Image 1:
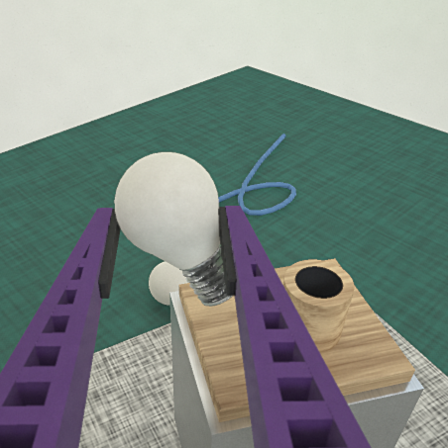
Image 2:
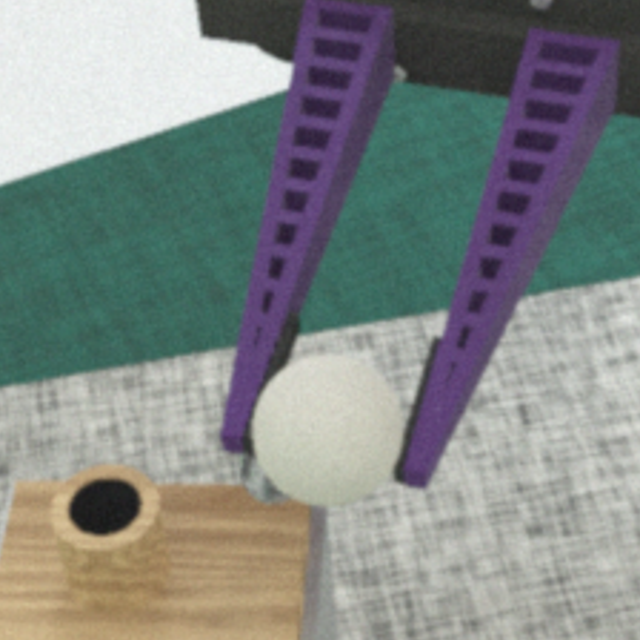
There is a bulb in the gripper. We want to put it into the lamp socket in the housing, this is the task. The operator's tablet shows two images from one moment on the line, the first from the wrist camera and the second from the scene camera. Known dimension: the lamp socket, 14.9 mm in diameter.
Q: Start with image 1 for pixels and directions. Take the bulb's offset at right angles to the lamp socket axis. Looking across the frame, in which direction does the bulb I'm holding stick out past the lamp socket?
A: To the left.
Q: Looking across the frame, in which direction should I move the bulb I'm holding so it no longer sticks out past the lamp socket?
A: To the right.
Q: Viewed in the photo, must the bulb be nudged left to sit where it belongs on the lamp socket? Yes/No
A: No
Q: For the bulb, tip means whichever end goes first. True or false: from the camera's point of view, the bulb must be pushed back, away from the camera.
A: True
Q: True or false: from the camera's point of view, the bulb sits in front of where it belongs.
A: True
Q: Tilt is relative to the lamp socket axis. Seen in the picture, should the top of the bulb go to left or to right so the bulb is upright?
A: right
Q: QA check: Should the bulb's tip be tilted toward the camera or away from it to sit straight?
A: The tip should be tilted 8° away from the camera.
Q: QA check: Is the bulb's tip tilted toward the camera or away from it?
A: The tip is tilted 8° toward the camera.
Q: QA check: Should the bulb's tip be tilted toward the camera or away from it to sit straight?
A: The tip should be tilted 8° away from the camera.
